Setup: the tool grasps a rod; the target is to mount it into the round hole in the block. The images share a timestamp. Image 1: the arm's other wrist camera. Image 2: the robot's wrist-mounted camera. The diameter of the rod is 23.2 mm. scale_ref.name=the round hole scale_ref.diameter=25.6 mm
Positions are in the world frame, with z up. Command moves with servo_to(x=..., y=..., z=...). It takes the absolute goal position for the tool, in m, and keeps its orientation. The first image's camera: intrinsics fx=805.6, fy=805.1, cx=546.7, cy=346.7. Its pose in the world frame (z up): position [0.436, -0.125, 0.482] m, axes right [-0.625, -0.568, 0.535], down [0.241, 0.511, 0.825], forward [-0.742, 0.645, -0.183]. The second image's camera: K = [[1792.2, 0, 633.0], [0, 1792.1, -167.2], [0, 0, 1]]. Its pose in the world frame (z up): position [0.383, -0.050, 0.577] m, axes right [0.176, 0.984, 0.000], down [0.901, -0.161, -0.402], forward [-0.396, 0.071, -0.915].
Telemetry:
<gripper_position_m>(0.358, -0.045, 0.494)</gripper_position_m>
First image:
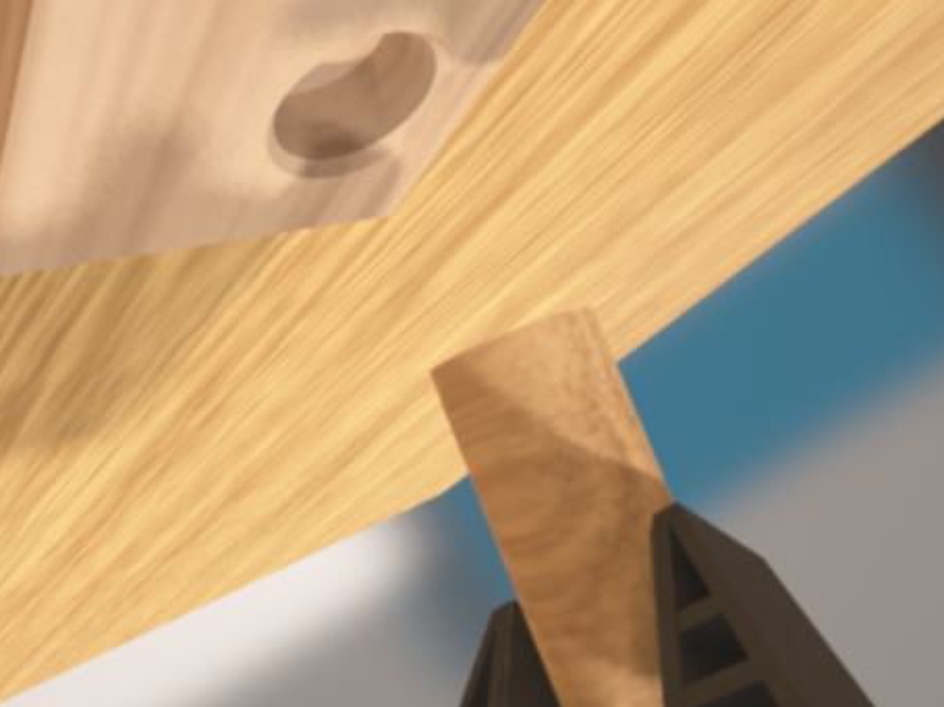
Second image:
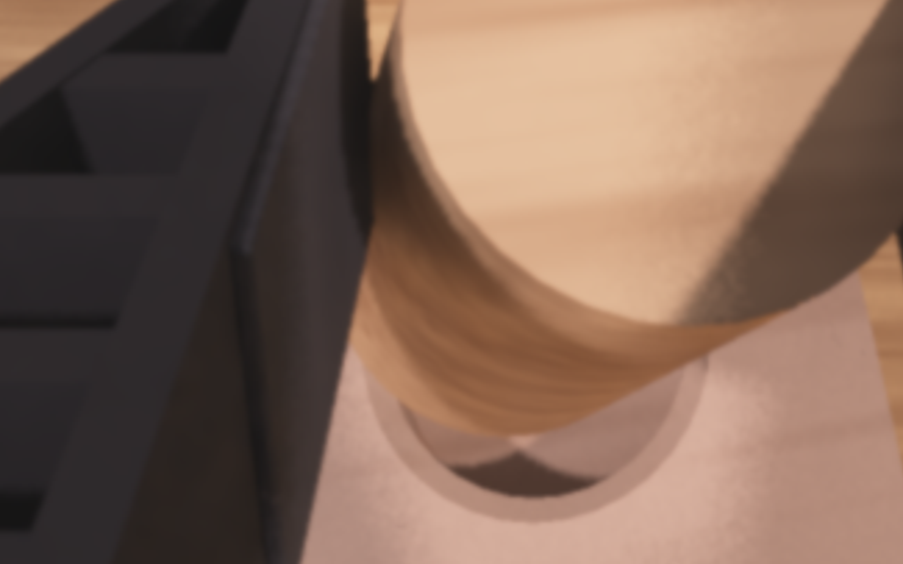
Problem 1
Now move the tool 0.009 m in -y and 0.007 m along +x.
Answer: servo_to(x=0.365, y=-0.054, z=0.494)
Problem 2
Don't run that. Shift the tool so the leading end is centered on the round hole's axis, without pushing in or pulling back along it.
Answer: servo_to(x=0.358, y=-0.045, z=0.494)
